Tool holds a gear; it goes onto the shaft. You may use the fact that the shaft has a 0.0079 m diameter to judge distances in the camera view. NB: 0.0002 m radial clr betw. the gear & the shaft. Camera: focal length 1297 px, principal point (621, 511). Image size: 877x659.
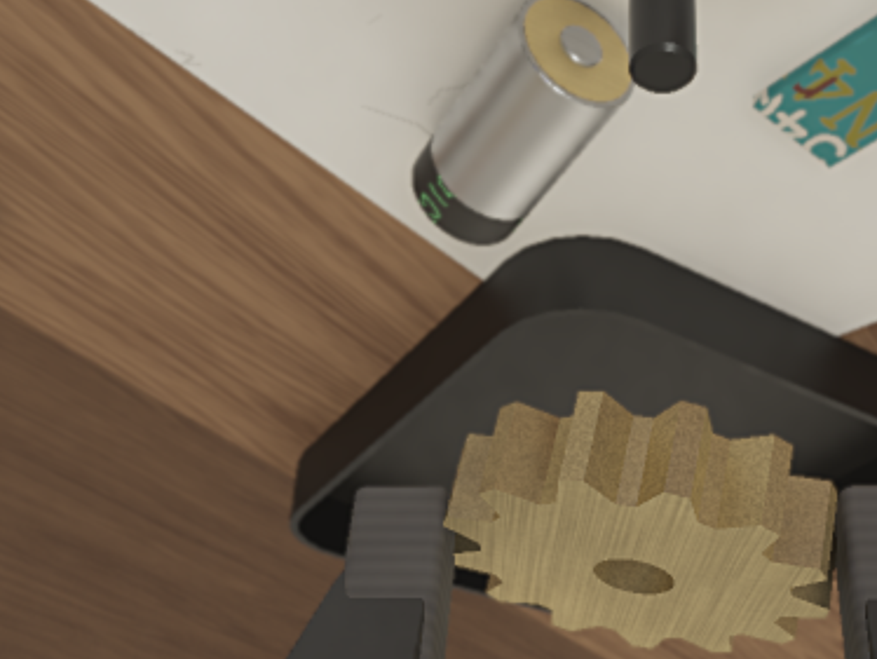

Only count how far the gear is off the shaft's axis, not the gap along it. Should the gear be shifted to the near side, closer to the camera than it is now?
Yes
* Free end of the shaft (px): (663, 72)
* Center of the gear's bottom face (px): (649, 495)
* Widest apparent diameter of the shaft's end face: 58 px
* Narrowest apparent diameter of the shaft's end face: 43 px
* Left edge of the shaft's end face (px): (633, 73)
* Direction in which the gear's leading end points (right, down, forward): [0.18, -0.88, 0.43]
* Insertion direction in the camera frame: [0.01, -0.90, 0.44]
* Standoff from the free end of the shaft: 49.6 mm
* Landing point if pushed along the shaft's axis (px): (648, 123)
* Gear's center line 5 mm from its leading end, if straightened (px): (649, 539)
